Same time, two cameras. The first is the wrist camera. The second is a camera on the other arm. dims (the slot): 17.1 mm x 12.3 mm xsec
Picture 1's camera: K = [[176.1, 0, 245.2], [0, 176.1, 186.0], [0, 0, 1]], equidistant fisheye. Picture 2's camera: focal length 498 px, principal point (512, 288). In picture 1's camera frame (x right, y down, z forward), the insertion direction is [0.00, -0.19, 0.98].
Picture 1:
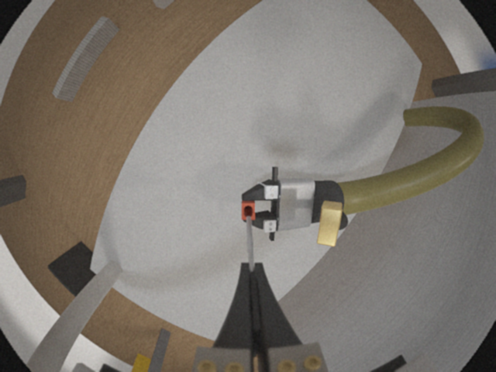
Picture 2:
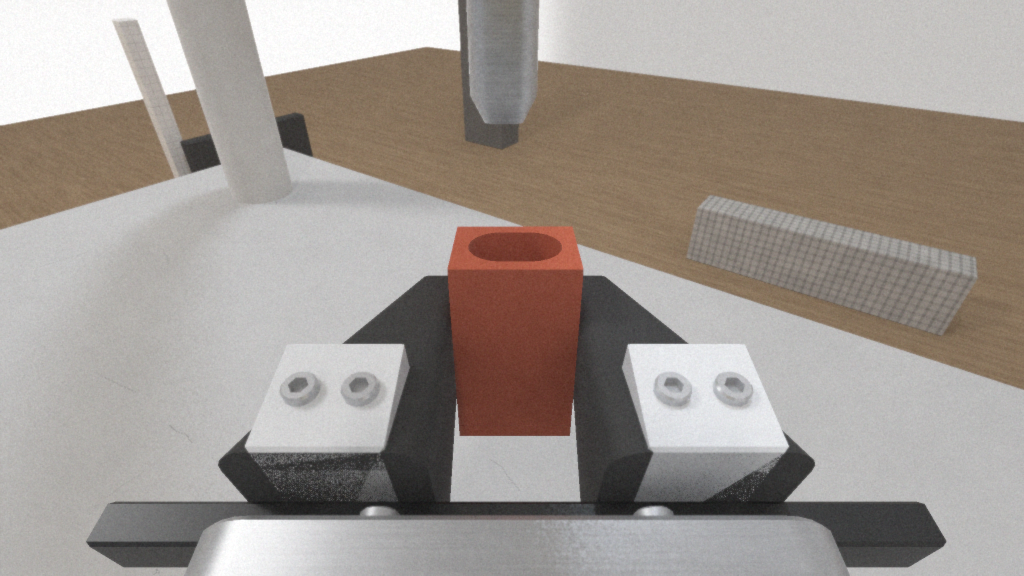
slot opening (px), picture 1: (248, 211)
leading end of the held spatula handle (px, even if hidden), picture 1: (248, 218)
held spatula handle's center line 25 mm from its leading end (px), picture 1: (249, 227)
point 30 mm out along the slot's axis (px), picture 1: (248, 219)
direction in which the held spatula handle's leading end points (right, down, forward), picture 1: [0.00, -0.19, 0.98]
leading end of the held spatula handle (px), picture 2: (503, 121)
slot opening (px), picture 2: (515, 246)
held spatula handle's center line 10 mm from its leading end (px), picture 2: (503, 52)
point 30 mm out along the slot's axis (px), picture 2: (515, 67)
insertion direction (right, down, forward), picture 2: [0.00, 0.86, 0.50]
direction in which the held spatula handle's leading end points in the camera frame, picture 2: [0.00, 0.86, 0.51]
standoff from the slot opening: 22.0 mm
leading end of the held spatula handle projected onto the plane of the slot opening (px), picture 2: (504, 246)
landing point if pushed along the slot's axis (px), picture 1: (248, 212)

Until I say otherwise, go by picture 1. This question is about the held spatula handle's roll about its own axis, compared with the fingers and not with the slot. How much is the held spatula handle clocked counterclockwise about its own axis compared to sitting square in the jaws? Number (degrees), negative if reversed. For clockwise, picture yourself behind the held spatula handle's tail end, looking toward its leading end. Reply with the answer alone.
0

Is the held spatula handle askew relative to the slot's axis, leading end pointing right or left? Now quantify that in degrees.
0 deg

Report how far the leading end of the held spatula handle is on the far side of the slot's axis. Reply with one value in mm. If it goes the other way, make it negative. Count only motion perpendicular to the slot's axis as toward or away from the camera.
+1.9

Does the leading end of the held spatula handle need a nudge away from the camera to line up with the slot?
no

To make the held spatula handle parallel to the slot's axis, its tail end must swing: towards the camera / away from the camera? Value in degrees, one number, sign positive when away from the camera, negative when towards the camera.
0

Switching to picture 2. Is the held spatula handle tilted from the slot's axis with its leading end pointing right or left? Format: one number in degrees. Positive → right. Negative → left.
0
